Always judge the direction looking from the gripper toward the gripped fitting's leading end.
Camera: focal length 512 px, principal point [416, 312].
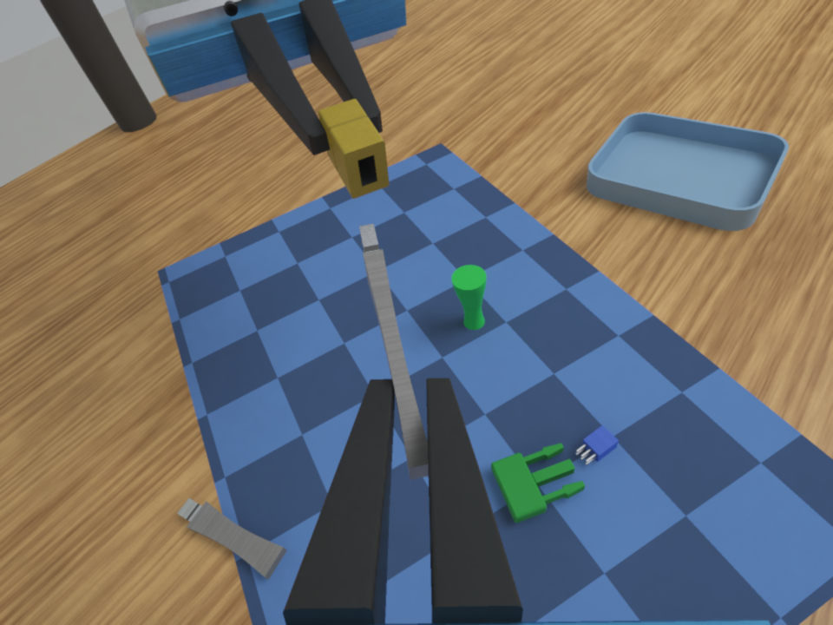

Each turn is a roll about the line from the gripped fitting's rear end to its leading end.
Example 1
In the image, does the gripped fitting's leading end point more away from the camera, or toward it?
Away
